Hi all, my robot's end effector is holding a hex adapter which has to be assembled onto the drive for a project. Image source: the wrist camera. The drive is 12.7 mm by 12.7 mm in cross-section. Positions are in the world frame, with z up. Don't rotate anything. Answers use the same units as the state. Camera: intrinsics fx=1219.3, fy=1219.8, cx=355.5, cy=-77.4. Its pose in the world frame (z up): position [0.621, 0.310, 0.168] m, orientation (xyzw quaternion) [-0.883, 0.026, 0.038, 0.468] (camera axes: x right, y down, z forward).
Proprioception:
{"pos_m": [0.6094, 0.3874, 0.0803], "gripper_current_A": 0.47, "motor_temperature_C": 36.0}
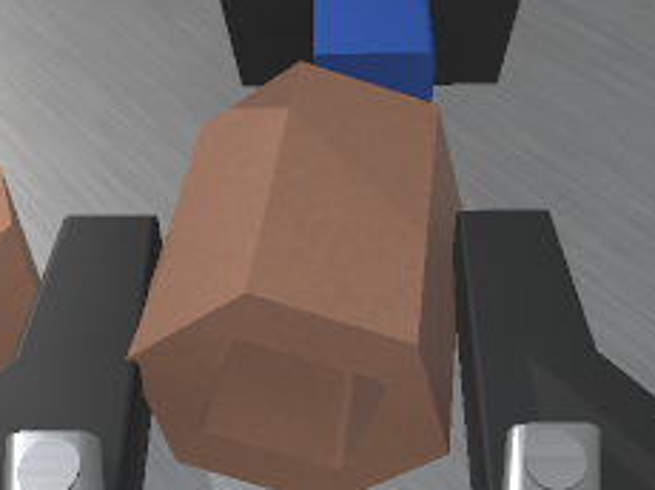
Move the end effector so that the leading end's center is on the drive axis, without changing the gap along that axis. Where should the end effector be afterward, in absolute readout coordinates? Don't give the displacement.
[0.6137, 0.3874, 0.0802]
